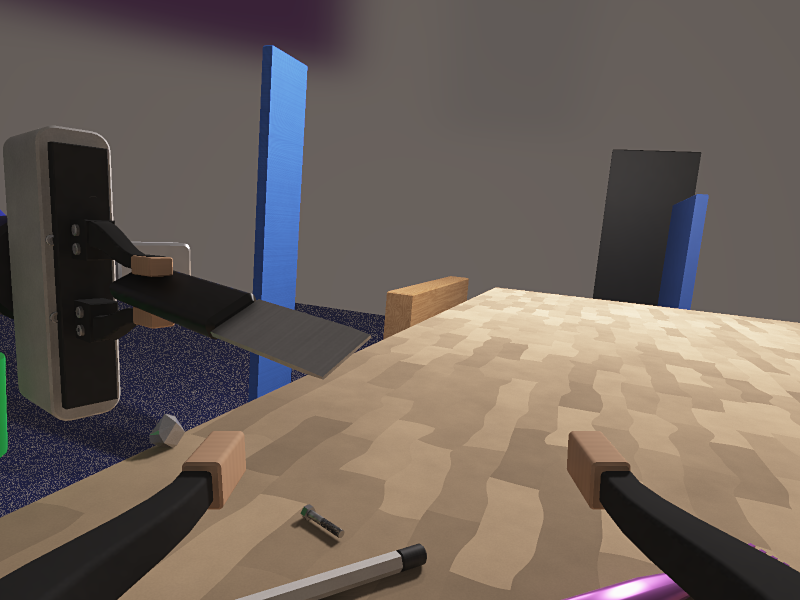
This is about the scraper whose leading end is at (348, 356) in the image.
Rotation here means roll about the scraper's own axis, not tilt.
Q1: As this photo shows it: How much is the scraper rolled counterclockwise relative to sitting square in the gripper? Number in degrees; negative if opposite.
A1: 27
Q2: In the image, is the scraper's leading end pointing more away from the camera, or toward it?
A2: toward
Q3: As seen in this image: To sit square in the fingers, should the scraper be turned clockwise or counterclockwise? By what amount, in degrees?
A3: clockwise, 27°
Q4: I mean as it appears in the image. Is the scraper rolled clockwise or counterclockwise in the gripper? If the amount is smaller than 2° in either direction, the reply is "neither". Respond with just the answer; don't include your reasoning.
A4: counterclockwise
